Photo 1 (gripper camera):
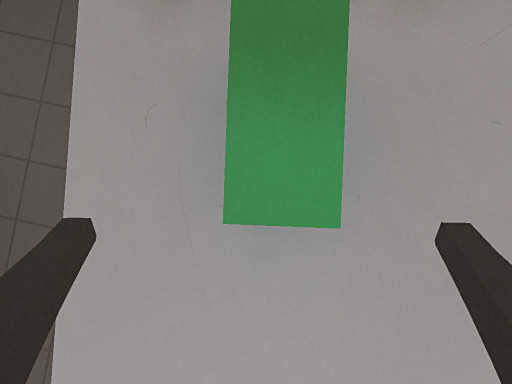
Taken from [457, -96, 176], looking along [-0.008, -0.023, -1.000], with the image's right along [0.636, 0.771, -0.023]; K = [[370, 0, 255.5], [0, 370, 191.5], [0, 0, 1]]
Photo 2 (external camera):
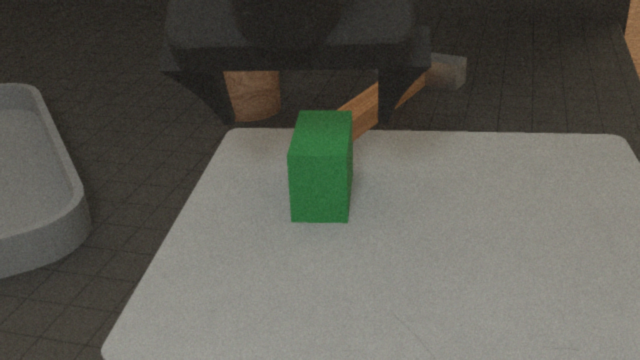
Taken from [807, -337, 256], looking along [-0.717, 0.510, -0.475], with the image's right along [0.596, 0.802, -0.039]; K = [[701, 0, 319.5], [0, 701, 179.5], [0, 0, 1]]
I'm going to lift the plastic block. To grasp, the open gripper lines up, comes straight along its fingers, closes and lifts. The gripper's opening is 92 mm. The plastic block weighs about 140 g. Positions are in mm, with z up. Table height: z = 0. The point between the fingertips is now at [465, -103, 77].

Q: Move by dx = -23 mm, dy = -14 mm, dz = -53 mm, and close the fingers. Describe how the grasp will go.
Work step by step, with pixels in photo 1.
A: Open fingertips: [90, 192] and [313, 195]
Their height above the table: 24 mm
Way in: a finger hits the plastic block at [336, 225].
Answer: A finger hits the plastic block on the way in.

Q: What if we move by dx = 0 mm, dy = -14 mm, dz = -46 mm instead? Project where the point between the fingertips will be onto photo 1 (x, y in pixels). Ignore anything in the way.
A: [235, 239]

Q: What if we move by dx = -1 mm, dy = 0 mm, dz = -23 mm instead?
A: [261, 218]
